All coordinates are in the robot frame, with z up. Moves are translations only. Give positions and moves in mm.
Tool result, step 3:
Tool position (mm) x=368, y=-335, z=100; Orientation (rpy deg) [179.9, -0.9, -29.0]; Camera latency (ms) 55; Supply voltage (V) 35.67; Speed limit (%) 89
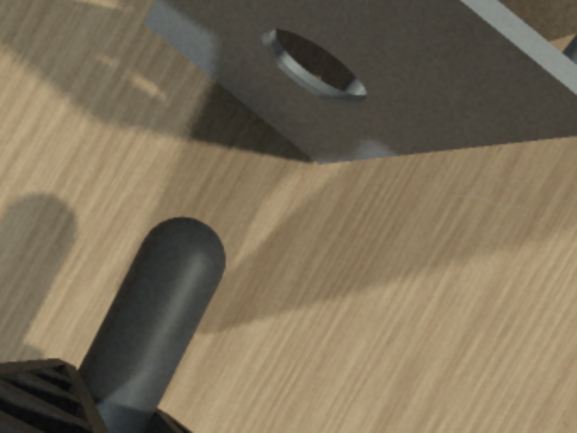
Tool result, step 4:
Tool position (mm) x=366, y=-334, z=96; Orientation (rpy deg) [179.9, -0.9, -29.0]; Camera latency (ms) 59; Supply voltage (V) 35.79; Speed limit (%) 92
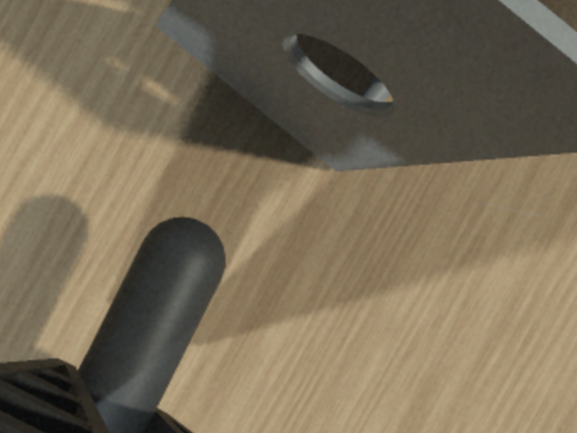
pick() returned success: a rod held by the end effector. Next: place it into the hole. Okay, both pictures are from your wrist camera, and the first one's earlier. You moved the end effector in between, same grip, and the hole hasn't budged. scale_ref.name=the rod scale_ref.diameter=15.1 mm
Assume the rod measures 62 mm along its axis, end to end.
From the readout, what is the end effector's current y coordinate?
-334
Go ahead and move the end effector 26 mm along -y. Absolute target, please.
x=366, y=-360, z=96
